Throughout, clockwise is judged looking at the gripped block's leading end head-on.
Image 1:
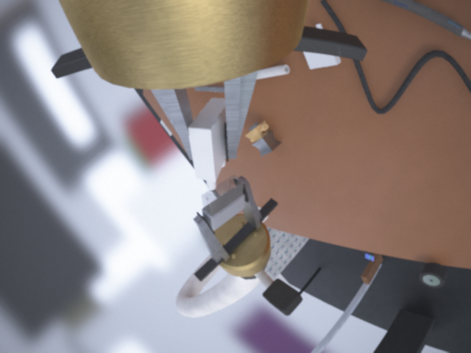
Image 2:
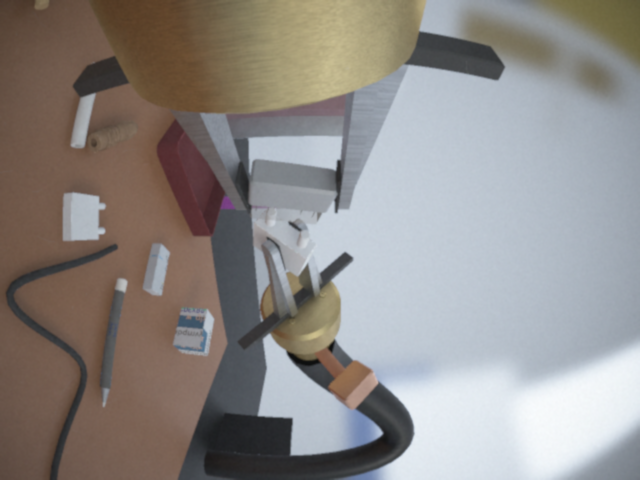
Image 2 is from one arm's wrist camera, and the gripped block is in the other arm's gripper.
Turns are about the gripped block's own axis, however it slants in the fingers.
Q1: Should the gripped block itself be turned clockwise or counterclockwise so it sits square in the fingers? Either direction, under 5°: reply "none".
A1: Clockwise
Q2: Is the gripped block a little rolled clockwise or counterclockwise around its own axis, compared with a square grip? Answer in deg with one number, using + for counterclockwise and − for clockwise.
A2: 14
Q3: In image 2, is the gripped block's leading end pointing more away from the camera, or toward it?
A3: Toward
